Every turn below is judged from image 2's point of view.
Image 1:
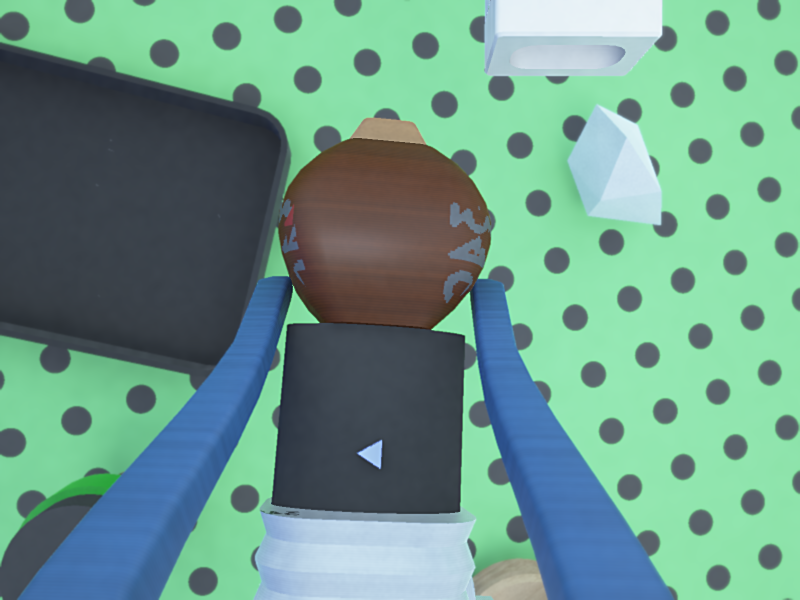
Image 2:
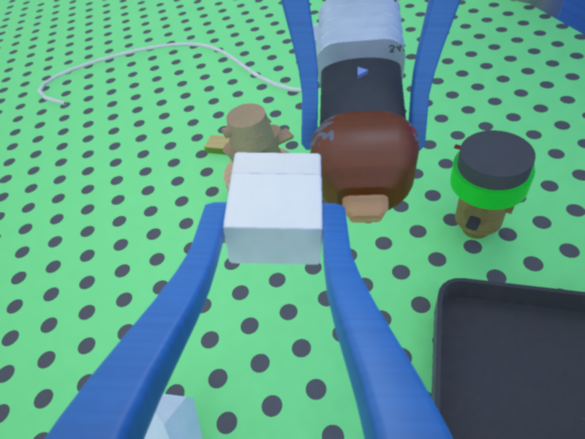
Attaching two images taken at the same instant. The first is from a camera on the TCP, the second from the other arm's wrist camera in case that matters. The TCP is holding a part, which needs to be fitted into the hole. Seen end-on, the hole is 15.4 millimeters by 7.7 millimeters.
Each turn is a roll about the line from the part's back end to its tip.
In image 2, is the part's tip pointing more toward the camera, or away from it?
Toward

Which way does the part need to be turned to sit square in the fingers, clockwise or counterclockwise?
Clockwise

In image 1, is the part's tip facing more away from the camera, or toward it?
Away
